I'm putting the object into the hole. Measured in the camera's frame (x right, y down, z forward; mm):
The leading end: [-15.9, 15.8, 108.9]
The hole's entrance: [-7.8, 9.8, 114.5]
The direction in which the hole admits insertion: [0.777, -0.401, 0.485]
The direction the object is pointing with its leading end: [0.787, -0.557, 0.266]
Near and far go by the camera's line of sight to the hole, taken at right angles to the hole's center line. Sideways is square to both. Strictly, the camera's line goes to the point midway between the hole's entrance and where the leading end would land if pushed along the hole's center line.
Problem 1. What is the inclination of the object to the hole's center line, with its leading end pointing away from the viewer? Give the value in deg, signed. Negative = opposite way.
-14
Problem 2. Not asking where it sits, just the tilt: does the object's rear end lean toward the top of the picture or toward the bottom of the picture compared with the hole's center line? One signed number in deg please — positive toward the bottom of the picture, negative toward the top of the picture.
7
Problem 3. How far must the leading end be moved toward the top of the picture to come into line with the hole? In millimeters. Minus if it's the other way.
2
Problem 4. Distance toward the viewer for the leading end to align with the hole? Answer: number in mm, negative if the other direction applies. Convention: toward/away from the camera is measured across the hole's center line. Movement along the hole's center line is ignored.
0
